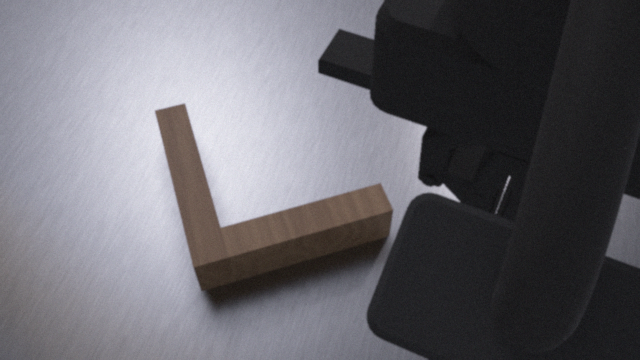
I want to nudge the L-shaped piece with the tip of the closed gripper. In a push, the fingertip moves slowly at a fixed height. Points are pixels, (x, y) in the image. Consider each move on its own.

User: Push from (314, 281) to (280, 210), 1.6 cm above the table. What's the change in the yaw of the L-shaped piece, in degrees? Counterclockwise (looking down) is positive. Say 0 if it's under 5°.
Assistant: 18

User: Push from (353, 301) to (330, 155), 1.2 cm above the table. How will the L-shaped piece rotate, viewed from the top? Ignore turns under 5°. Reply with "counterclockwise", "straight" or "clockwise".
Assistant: counterclockwise

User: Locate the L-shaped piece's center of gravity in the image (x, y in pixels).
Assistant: (243, 209)

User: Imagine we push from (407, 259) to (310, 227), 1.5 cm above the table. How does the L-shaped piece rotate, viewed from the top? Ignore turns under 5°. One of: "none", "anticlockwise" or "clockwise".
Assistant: anticlockwise

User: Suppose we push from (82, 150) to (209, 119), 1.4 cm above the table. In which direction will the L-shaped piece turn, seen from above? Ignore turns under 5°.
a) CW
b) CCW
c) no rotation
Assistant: a

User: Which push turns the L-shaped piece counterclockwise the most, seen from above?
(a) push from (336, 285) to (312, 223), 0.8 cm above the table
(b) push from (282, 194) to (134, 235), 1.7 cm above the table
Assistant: (a)

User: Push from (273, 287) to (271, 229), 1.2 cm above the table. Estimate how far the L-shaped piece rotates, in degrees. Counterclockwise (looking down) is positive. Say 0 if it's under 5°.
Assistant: 12

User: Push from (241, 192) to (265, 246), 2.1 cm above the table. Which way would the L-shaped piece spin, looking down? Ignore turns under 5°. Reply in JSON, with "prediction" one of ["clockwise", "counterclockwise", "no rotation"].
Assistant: {"prediction": "no rotation"}

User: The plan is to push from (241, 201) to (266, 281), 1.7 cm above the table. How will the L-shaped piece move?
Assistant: It slides along with almost no turn.

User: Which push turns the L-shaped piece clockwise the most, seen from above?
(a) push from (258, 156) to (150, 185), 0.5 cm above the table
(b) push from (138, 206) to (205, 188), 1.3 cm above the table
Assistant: (b)
